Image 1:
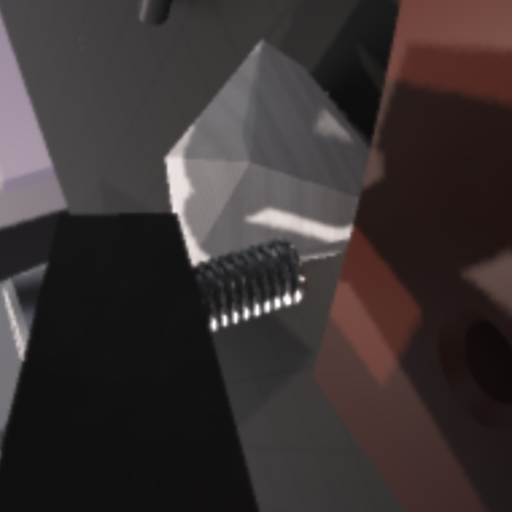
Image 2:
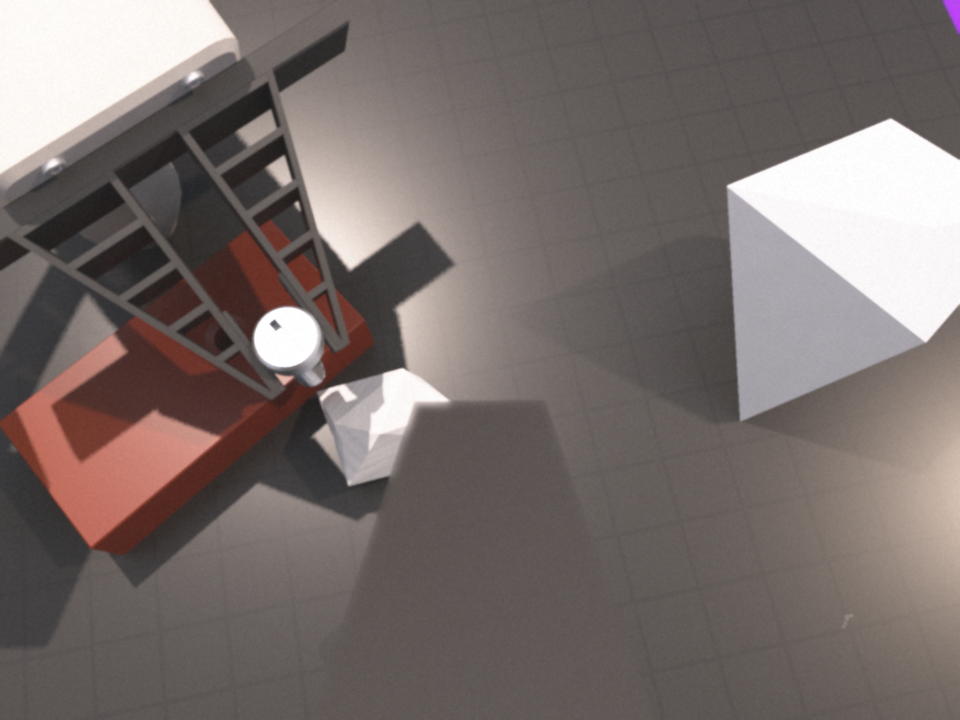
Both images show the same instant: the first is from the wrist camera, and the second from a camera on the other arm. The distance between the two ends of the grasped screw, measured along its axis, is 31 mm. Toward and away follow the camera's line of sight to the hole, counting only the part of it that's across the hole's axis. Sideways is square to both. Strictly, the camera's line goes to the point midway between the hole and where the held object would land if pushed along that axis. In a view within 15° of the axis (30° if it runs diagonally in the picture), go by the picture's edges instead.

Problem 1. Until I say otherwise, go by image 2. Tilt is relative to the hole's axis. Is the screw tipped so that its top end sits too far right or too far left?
right
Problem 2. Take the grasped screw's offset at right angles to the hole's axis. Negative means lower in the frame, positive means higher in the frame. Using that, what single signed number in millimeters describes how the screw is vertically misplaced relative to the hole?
-12 mm
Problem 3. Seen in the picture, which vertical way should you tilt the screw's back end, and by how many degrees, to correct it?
Up, 3°
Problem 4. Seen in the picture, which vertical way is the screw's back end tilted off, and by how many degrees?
Down, 3°
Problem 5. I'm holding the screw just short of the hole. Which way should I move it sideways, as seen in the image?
Left.
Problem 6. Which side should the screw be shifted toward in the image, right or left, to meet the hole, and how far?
Left, 24 mm
